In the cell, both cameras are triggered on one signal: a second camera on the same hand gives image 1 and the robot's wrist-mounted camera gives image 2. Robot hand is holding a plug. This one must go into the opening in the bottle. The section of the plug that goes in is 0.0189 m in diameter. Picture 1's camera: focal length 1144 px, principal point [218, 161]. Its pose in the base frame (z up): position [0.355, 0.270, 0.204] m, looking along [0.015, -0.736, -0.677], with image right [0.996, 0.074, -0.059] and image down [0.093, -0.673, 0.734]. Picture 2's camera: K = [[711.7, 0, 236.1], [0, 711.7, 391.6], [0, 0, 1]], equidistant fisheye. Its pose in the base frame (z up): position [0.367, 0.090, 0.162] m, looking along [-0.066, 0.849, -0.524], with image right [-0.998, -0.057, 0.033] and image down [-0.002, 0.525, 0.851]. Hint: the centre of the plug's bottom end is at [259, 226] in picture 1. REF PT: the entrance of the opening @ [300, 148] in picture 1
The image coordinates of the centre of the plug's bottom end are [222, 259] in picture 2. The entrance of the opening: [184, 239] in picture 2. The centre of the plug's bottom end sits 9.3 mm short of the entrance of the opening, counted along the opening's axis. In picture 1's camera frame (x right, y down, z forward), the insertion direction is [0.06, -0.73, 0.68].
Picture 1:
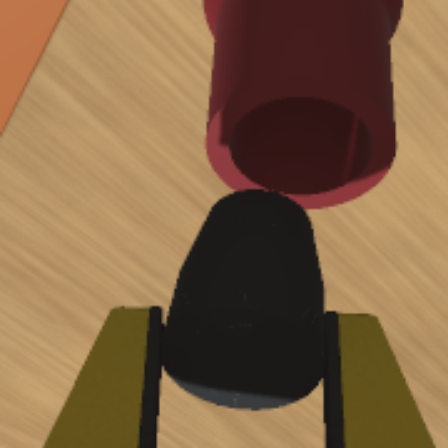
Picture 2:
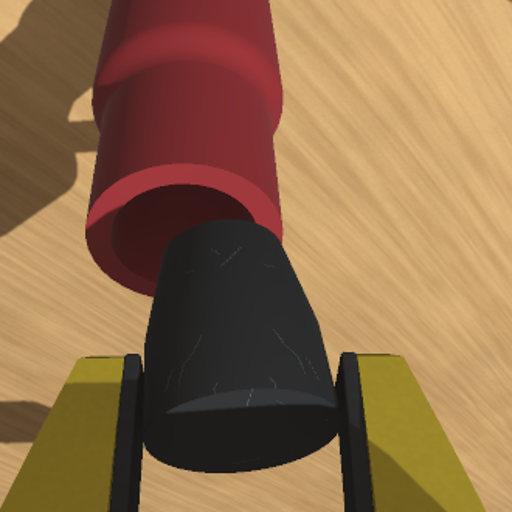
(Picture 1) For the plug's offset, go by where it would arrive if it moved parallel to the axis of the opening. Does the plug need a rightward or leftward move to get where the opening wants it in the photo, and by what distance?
Rightward, 5.2 mm
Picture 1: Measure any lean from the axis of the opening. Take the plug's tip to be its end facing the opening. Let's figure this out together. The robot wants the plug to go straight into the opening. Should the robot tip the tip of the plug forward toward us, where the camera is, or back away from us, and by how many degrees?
Forward toward us, 4 degrees.
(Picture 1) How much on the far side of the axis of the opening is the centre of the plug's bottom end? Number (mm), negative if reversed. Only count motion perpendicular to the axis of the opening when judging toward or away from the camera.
+5.8
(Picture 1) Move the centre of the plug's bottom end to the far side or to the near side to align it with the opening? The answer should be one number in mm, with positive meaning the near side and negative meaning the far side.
+5.8
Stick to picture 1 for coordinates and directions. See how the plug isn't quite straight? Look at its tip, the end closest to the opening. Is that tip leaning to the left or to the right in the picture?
Right
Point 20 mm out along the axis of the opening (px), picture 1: [298, 265]
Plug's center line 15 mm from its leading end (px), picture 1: [247, 313]
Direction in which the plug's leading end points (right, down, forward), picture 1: [0.13, -0.68, 0.72]
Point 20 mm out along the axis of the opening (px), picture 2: [182, 366]
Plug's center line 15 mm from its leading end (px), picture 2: [236, 372]
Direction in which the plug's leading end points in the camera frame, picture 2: [-0.10, -0.88, 0.46]
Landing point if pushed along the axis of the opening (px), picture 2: [221, 205]
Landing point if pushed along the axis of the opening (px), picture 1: [261, 175]
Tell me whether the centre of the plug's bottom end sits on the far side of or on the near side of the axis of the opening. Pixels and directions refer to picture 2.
Near side
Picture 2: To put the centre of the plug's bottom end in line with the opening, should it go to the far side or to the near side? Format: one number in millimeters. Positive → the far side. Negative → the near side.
+6.1
